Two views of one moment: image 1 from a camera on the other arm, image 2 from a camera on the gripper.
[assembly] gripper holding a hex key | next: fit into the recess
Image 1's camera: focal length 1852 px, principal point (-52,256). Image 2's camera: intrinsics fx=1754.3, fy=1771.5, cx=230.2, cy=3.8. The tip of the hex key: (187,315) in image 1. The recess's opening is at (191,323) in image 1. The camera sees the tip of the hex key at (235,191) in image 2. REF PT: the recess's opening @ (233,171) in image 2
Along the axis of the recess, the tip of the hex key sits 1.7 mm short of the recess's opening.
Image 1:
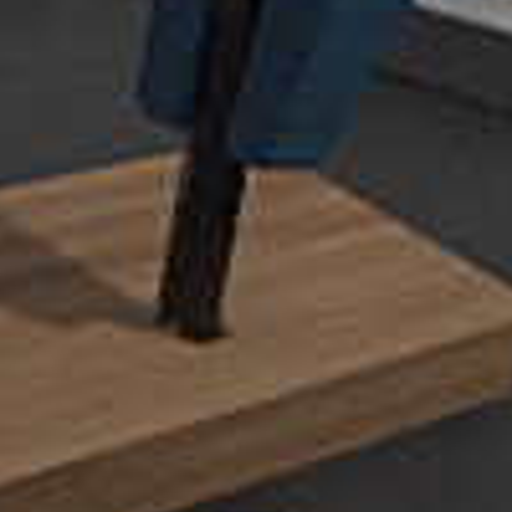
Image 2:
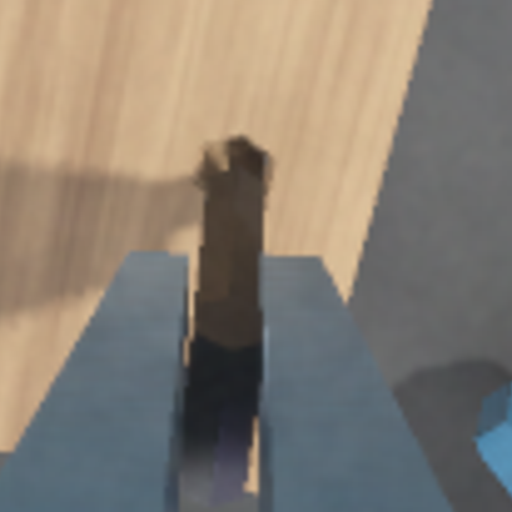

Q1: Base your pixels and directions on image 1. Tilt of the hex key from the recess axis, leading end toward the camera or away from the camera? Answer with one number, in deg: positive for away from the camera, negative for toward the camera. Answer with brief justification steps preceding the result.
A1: Leading end at (187,315)
30 mm back along its center line: (232,65)
If it were straight, that would be at (236,67)
The difference has a component of 1.5 px away from the camera
At about 3.4 px/mm, that's 1.5 / 3.4 = 0.4 mm
Its tail end leans asin(0.4 / 30) = 1° that way, so its leading end points toward the camera
=> -1
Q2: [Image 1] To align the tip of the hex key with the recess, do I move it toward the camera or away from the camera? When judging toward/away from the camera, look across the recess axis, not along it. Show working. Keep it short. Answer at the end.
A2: Image 1: leading end at (187,315), recess at (191,323)
Image 2: leading end at (235,191), recess at (233,171)
Let g be the gap along the axis, d the offset away from image 1's camera, and s the offset to the right in image 1
s ≈ -0.7 mm
In image 1 it looks 0.8 mm out along the axis: 0.88 g + 0.48 d = 0.8
In image 2 it looks 2.2 mm out along the axis: 0.55 g - 0.69 d - 0.47 s = 2.2
Solving: g = 1.7 mm, d = -1.4 mm
=> away
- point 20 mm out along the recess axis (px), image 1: (223,164)
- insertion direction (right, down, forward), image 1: [-0.11, 0.88, 0.47]
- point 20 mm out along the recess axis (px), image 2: (228,285)
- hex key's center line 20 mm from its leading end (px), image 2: (226,308)
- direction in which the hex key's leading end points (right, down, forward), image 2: [0.05, -0.47, 0.88]
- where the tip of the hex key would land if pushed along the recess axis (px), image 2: (235,183)
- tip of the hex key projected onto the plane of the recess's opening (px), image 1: (184,328)
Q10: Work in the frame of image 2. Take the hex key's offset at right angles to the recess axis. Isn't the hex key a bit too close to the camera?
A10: No
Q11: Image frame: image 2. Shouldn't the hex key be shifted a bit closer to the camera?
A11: Yes
